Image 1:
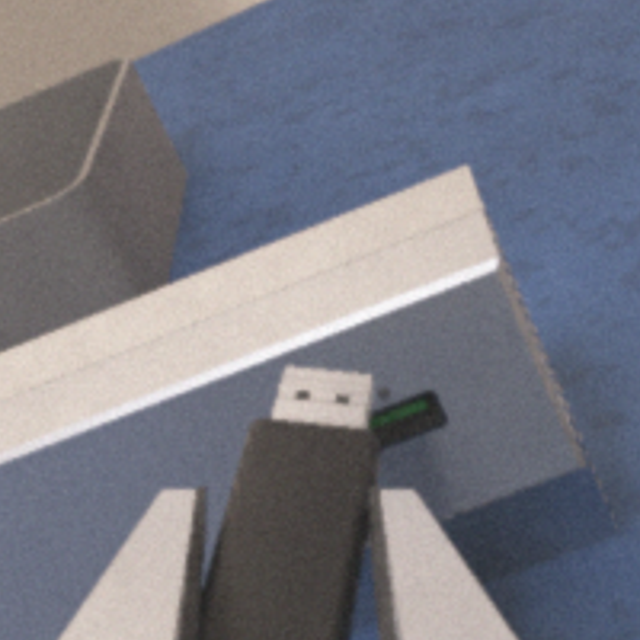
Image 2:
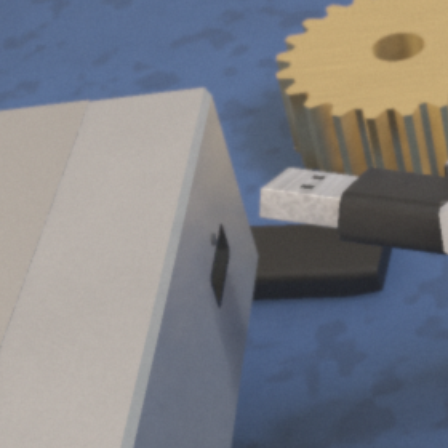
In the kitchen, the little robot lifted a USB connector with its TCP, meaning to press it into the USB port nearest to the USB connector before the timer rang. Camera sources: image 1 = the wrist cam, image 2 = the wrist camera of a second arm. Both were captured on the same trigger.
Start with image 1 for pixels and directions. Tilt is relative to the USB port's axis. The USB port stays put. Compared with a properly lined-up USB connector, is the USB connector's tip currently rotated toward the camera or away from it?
The tip is rotated 12° toward the camera.

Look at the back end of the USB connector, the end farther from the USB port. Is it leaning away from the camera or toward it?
Away

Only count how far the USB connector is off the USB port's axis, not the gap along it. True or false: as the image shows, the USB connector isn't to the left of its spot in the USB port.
False

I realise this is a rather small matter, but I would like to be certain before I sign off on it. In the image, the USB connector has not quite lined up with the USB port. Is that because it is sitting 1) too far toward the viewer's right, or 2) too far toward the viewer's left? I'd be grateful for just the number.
2

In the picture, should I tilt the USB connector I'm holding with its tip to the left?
Yes

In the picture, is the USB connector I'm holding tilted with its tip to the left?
No

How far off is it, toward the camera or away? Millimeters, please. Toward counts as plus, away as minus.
+14 mm

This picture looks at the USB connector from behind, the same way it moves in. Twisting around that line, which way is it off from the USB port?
Clockwise.
